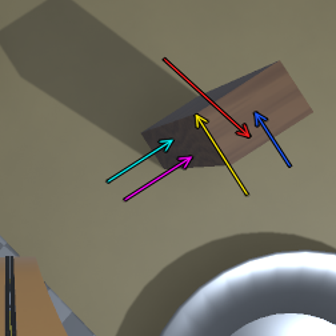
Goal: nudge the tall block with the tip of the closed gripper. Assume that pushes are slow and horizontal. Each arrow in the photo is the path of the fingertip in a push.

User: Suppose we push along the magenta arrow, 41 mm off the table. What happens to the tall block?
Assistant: It slides, and turns counterclockwise by about 15° (seen from above).

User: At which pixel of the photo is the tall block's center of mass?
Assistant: [211, 124]
